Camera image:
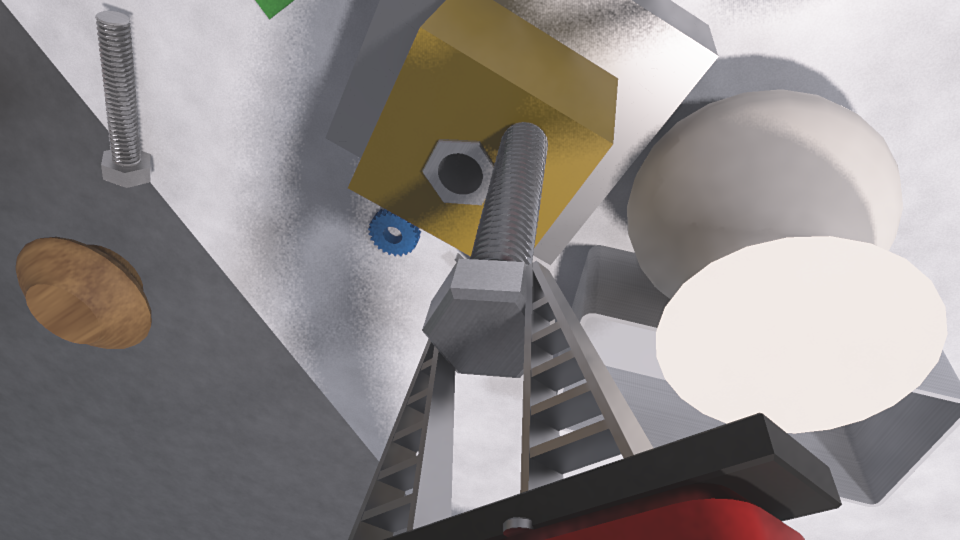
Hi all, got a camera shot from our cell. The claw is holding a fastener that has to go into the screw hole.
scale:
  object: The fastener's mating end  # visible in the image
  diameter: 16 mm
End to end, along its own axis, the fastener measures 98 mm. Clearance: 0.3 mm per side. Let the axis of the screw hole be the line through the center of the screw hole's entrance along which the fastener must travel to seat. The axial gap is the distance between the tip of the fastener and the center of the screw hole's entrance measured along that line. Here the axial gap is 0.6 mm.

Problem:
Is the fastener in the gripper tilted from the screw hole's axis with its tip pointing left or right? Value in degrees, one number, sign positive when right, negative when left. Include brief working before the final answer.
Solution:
Tip at (524, 142)
50 mm back along its center line: (509, 221)
If it were straight, that would be at (498, 220)
The difference has a component of 9.8 px right
At about 3.63 px/mm, that's 9.8 / 3.63 = 2.7 mm
Its rear end leans asin(2.7 / 50) = 3° that way, so its tip points left
Answer: -3
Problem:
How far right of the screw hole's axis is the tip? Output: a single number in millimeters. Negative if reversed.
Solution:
16.5
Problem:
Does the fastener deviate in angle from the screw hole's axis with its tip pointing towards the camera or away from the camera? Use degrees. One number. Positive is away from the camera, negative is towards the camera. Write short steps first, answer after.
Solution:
Tip at (524, 142)
50 mm back along its center line: (509, 221)
If it were straight, that would be at (498, 220)
The difference has a component of 3.5 px towards the camera
At about 3.05 px/mm, that's 3.5 / 3.05 = 1.1 mm
Its rear end leans asin(1.1 / 50) = 1° that way, so its tip points away from the camera
Answer: 1
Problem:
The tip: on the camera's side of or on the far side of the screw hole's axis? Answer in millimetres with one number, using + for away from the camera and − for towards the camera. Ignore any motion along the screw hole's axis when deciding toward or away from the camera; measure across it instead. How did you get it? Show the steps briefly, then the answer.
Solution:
Tip at (524, 142), screw hole at (460, 174)
Gap along the axis ≈ 0.6 mm
Pushed straight in, it lands at (524, 142)
Its miss has a component of 54.6 px towards the camera
Scale that way ≈ 2.55 px/mm
Offset = 54.6 / 2.55 = 21.4 mm
Answer: -21.4
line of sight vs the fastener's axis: 25°
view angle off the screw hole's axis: 31°
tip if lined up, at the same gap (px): (459, 175)
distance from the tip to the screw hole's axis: 27.0 mm
